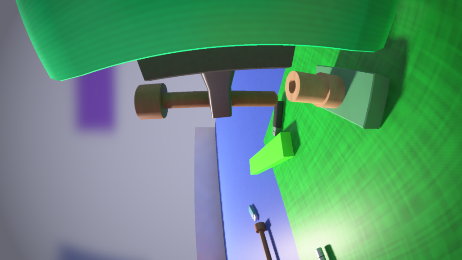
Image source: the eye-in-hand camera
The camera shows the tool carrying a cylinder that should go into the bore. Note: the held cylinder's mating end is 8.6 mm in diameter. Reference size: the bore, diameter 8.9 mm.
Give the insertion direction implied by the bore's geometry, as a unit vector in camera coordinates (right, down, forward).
[0.99, 0.00, 0.17]

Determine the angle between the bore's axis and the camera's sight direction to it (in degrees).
62 degrees

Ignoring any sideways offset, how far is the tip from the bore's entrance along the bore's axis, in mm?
12.0 mm

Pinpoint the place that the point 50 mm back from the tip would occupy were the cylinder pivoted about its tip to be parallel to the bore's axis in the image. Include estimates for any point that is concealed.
(183, 95)

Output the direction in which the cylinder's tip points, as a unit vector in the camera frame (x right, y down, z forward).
[0.99, -0.03, 0.13]

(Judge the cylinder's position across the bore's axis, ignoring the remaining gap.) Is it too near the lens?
Yes

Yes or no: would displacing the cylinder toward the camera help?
No

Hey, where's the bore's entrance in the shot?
(292, 86)

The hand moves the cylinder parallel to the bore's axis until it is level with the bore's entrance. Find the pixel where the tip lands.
(294, 100)

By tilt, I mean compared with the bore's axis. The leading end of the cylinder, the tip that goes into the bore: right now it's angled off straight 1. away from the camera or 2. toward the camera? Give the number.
2

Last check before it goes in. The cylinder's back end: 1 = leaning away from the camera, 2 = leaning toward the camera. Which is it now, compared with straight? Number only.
1

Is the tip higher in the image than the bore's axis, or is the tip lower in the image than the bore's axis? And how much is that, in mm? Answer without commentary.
Lower, 8.2 mm

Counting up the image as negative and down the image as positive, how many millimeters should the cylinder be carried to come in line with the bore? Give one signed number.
-8.2 mm

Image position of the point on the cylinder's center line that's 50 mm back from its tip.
(184, 99)

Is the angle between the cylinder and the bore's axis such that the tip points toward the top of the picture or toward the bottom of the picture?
Up

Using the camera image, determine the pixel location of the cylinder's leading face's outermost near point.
(278, 99)

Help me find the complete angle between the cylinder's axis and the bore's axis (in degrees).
3 degrees
